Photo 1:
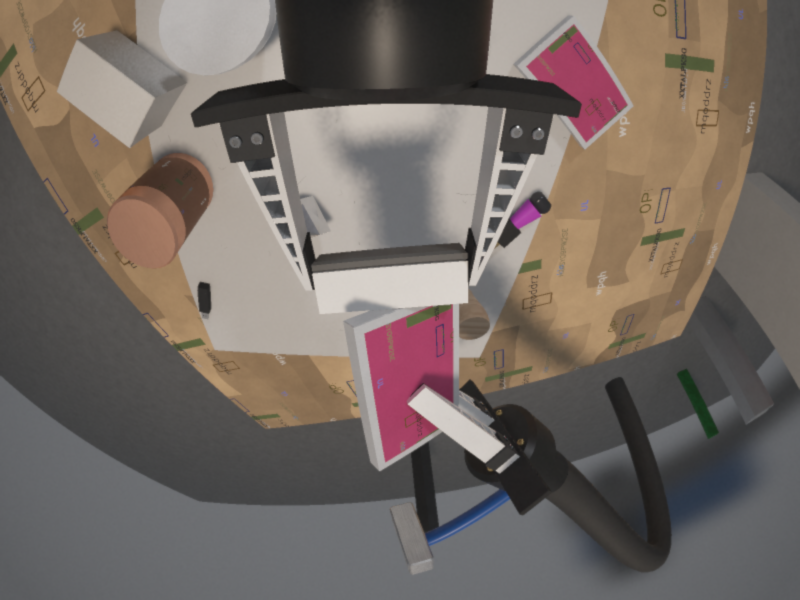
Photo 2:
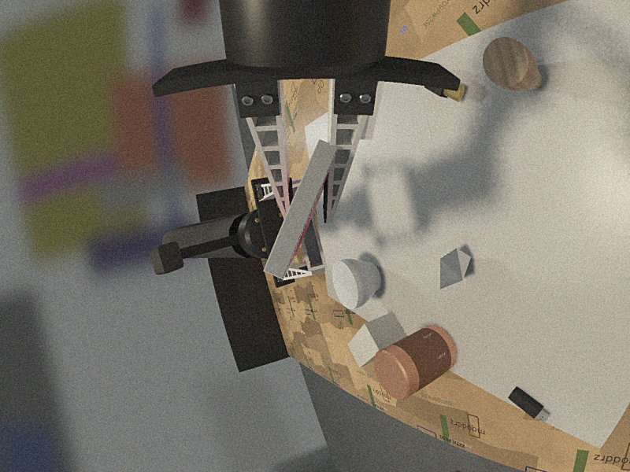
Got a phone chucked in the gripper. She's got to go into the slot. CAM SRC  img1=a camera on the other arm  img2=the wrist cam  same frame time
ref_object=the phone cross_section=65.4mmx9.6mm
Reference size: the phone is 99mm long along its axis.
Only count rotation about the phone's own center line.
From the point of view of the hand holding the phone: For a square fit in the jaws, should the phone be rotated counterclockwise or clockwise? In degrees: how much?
counterclockwise, 24°
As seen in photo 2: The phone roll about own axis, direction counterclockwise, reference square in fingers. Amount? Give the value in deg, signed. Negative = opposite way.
-24
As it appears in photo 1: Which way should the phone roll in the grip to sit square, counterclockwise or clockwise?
clockwise
